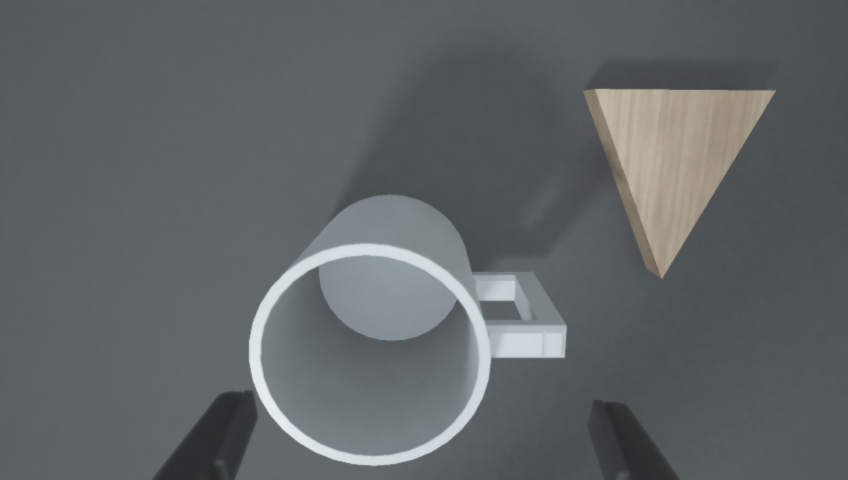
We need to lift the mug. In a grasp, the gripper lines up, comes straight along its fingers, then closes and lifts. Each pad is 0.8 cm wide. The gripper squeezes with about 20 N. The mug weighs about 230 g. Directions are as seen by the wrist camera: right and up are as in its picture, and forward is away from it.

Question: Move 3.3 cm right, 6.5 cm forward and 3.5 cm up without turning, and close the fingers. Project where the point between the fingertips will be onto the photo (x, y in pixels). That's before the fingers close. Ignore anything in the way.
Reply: (523, 239)

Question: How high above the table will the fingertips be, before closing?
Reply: 8.1 cm

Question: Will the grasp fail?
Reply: Yes

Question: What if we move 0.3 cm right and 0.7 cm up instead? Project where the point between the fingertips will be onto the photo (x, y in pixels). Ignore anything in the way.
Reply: (434, 371)

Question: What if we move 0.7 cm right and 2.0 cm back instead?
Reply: (461, 445)

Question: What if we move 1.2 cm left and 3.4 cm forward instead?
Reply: (379, 368)

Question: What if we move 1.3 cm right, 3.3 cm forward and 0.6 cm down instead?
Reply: (472, 389)

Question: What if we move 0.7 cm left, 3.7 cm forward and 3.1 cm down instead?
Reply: (397, 474)

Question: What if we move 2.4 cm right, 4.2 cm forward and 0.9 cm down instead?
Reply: (506, 392)

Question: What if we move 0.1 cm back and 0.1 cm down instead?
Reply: (422, 413)

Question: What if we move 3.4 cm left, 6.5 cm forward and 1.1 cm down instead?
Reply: (319, 377)
